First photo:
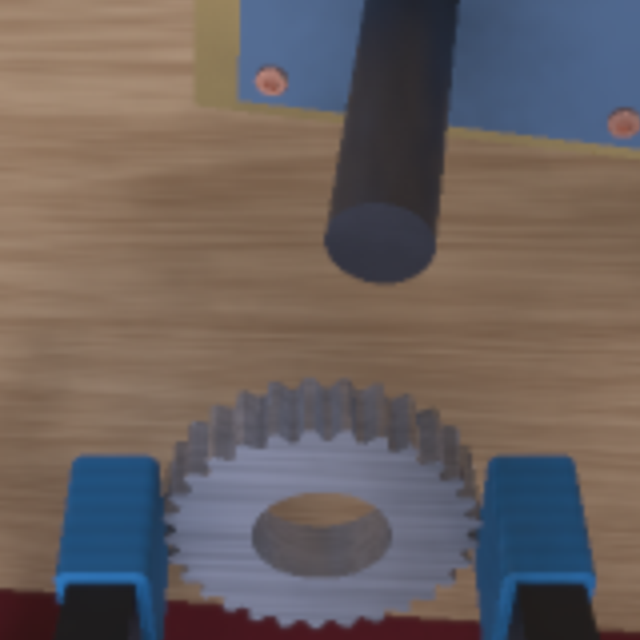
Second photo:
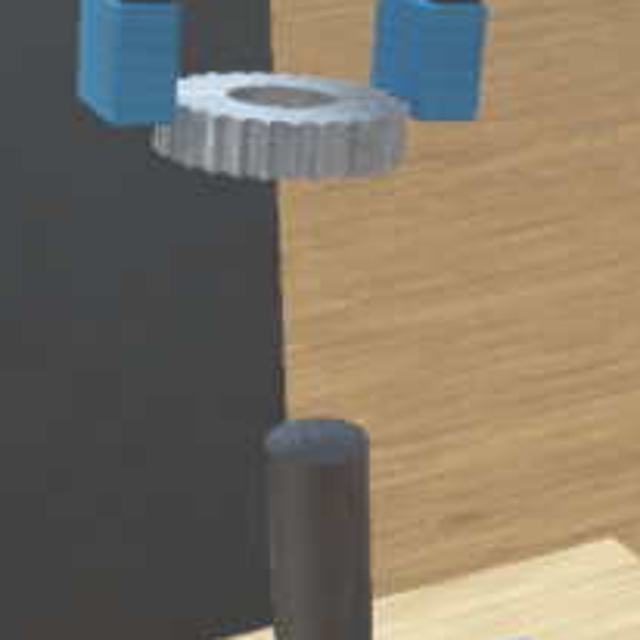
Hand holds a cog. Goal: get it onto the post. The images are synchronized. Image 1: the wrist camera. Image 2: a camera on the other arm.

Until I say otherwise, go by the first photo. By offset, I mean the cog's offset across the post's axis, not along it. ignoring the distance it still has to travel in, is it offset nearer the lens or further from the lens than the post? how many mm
nearer the lens, 3.4 mm
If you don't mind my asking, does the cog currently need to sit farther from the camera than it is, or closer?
farther
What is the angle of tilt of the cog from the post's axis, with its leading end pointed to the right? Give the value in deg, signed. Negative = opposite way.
-7
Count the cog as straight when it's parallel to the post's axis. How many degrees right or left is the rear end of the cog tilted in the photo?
7° right.
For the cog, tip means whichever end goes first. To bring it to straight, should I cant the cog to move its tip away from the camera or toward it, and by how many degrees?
Tip toward the camera, 4°
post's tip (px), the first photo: x=379, y=244
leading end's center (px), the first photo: x=320, y=483
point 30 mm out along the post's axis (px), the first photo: x=355, y=430
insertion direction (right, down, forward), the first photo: [0.13, -0.74, 0.66]
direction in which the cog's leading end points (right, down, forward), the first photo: [0.00, -0.70, 0.71]
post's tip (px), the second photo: x=317, y=440
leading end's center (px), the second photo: x=278, y=150
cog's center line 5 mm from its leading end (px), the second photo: x=281, y=112
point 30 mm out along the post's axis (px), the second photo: x=310, y=232
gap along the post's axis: 40.4 mm
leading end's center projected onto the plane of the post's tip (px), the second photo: x=289, y=432
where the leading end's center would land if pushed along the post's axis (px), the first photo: x=359, y=221
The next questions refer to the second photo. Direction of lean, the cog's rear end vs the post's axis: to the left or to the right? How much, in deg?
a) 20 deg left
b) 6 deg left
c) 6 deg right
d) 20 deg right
c
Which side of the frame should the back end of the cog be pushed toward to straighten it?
Left
